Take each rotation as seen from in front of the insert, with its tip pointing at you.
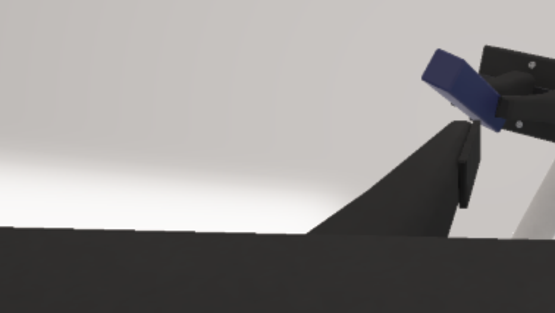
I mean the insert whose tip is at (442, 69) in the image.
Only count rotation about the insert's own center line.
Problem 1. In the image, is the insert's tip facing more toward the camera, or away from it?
Toward
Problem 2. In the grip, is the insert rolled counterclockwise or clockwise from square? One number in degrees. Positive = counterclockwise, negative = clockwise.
-10.7
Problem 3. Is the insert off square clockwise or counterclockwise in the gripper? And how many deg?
Clockwise, 10.7°
